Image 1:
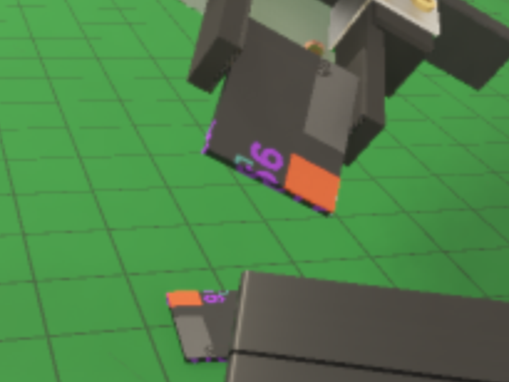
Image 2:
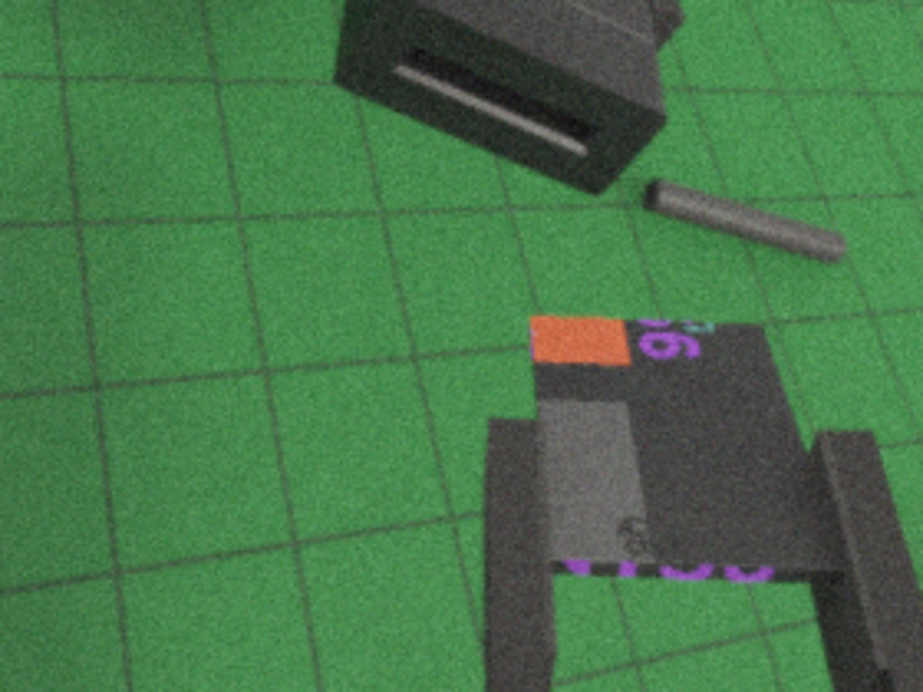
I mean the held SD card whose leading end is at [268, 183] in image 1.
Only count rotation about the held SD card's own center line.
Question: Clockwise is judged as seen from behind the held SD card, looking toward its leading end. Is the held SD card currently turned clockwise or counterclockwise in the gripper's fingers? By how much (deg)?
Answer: 0.0°
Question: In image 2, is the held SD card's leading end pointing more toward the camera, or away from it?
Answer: Away
